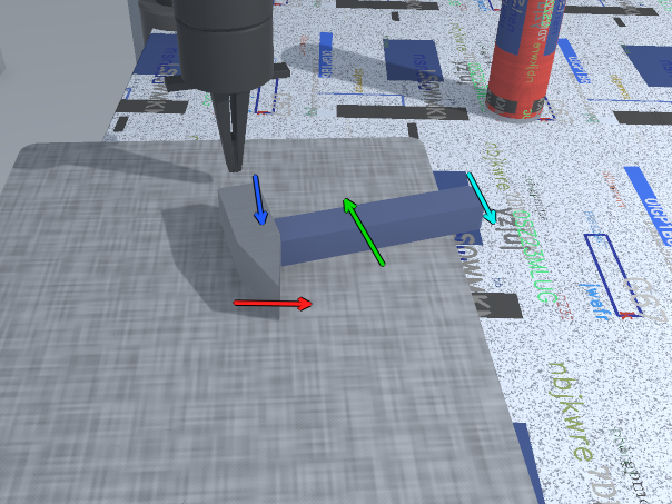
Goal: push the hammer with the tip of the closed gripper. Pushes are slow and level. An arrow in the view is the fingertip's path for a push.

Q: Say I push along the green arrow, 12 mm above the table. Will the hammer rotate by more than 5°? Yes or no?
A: Yes
